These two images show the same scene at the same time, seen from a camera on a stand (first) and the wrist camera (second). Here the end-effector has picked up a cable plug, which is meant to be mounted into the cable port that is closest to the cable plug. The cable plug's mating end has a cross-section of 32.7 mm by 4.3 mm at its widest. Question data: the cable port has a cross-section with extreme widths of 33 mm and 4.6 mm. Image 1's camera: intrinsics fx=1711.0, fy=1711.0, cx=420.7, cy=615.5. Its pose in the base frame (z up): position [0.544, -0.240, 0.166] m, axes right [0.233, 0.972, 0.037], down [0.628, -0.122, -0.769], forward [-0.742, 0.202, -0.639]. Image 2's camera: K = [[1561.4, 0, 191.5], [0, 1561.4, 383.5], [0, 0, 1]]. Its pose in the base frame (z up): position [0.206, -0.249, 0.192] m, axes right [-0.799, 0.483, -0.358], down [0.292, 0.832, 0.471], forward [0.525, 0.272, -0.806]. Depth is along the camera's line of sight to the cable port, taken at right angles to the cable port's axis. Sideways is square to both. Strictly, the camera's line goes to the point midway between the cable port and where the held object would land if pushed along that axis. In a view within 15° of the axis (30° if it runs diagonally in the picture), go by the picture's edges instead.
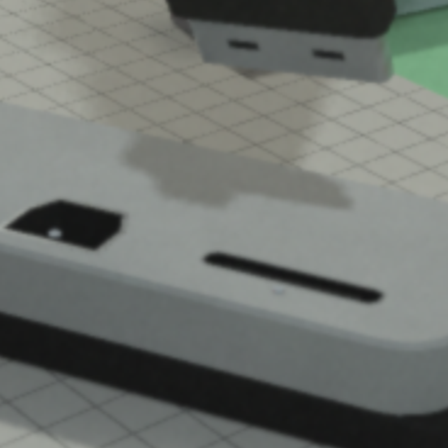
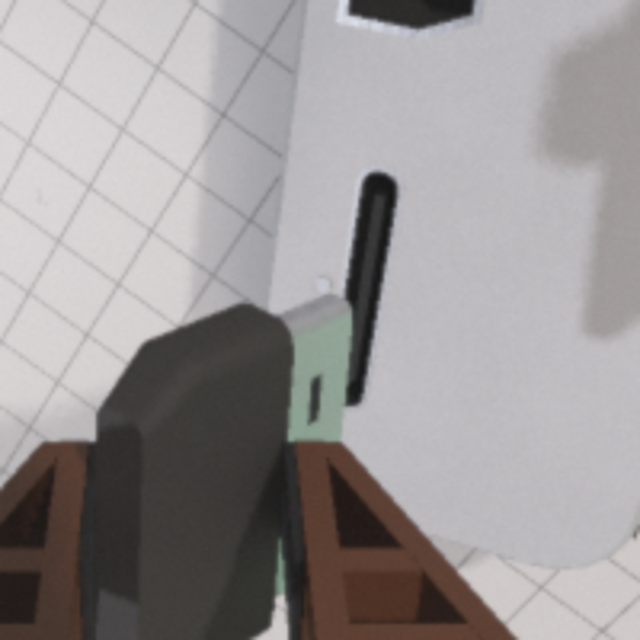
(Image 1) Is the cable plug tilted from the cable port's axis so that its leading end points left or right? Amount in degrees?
Right, 11 degrees
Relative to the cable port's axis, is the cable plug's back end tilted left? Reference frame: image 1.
Yes
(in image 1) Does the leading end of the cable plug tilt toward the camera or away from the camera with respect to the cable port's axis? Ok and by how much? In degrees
Away, 21 degrees
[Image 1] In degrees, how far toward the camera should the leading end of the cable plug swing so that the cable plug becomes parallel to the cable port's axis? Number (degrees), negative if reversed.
21
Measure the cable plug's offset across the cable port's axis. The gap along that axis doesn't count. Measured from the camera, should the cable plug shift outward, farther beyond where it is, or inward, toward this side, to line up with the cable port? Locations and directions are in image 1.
Inward
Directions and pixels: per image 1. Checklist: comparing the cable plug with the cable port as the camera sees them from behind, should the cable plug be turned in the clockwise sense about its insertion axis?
Yes
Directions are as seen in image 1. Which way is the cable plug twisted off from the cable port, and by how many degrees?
Counterclockwise, 5°
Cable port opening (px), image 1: (291, 277)
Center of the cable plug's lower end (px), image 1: (296, 64)
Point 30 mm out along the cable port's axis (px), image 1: (289, 108)
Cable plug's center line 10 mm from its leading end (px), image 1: (283, 15)
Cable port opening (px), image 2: (362, 294)
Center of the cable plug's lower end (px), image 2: (326, 436)
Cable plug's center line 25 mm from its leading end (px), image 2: (153, 524)
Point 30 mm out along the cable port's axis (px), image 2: (287, 411)
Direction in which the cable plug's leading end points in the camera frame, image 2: [0.70, -0.31, 0.64]
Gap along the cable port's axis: 35 mm
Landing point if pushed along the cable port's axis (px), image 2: (408, 295)
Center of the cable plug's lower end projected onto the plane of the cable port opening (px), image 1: (298, 261)
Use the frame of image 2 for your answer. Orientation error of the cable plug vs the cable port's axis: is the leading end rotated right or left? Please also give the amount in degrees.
Right, 23 degrees
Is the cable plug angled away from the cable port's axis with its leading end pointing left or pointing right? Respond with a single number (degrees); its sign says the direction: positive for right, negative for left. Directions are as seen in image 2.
23
